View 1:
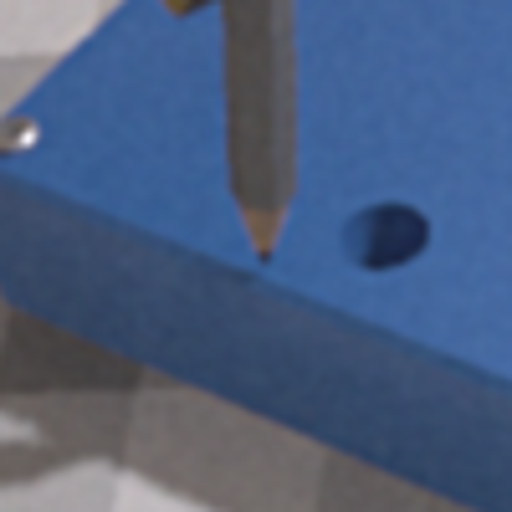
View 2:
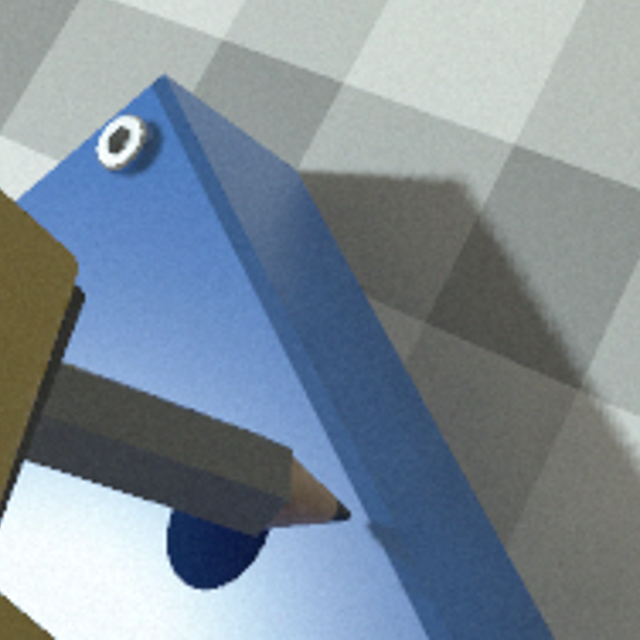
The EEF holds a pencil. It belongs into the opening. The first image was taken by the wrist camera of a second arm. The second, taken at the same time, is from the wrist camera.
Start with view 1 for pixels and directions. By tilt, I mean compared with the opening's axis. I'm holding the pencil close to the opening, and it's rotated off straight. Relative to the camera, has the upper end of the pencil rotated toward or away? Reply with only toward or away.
away
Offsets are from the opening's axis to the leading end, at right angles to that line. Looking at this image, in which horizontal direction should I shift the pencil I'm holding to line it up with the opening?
To the right.
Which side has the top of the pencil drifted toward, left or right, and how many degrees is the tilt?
Right, 9.9°
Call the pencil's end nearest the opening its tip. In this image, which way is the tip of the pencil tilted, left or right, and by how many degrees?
Left, 9.9 degrees
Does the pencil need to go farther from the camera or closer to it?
Farther from the camera, by 1.0 mm.
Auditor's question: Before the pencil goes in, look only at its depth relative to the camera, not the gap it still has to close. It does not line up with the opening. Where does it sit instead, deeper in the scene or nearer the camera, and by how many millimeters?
Nearer the camera, 1.0 mm
